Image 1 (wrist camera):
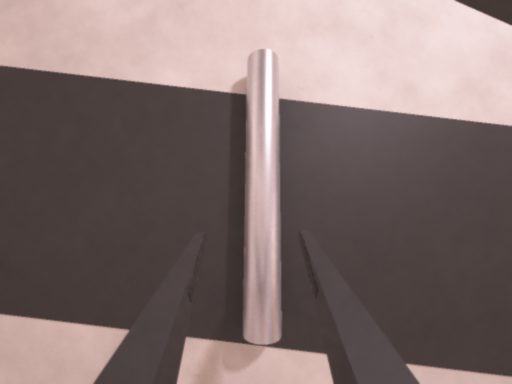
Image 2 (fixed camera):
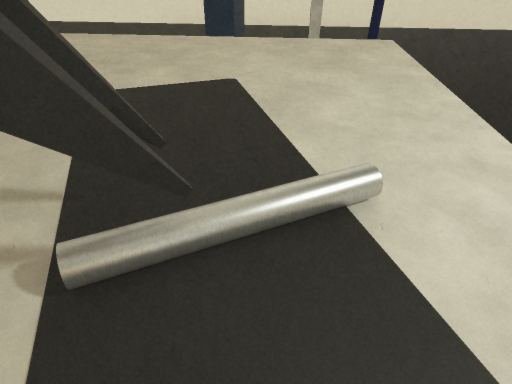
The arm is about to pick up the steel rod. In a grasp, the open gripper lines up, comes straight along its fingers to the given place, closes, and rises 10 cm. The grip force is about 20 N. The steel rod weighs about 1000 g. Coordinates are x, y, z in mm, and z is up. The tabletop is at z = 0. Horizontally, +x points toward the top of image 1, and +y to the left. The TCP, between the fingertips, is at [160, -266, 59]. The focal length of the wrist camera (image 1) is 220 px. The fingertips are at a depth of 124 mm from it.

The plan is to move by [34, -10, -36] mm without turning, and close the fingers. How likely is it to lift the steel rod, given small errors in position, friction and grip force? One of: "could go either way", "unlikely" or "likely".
could go either way

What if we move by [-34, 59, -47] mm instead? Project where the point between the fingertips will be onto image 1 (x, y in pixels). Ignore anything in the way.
[173, 279]

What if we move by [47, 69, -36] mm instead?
[161, 170]

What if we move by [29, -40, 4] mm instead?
[322, 182]
